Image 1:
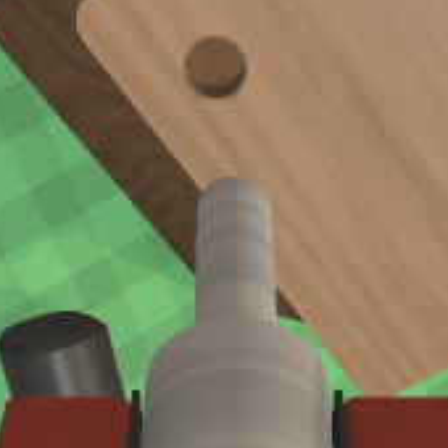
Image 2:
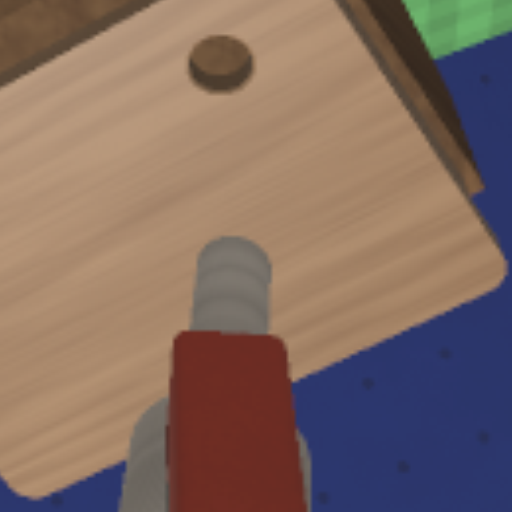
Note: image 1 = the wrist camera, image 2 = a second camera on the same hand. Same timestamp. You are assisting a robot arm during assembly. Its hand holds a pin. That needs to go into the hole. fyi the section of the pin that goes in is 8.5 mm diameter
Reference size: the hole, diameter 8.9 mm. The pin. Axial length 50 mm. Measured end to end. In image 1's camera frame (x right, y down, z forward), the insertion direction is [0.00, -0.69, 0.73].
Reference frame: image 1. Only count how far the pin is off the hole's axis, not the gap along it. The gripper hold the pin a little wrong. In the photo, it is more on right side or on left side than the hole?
Right side
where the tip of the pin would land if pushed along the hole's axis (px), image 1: (234, 70)
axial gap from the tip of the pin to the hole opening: 40.1 mm
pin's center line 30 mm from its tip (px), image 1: (236, 383)

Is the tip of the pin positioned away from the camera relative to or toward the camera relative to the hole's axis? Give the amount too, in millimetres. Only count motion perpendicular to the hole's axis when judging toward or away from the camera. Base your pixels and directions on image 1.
away, 0.1 mm
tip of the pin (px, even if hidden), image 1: (234, 204)

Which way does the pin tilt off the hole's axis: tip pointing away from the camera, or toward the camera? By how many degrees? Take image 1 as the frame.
toward, 6 degrees

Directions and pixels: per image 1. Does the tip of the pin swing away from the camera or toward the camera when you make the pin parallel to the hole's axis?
away
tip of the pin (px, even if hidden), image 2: (234, 262)
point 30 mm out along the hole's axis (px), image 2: (233, 190)
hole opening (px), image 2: (221, 65)
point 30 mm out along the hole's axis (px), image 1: (210, 163)
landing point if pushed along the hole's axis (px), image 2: (218, 83)
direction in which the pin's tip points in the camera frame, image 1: [-0.01, -0.76, 0.65]
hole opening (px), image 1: (214, 69)

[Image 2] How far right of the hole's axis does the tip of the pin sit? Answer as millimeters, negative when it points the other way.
-0.6

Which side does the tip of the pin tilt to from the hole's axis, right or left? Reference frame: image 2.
right
